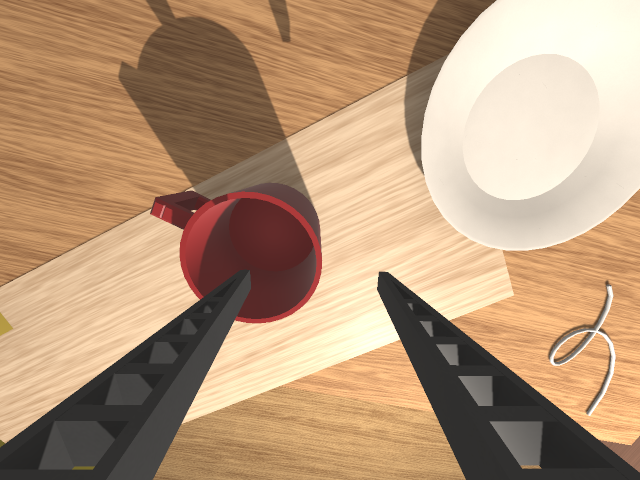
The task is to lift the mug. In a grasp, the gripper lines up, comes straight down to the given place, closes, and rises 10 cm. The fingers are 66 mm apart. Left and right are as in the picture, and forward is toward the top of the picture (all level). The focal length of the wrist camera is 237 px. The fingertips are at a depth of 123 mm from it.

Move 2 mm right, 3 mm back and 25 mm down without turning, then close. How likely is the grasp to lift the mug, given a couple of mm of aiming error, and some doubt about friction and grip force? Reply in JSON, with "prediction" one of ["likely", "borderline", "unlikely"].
{"prediction": "borderline"}

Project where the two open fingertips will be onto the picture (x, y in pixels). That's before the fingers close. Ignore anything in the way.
(265, 265) and (371, 266)

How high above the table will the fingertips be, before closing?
78 mm
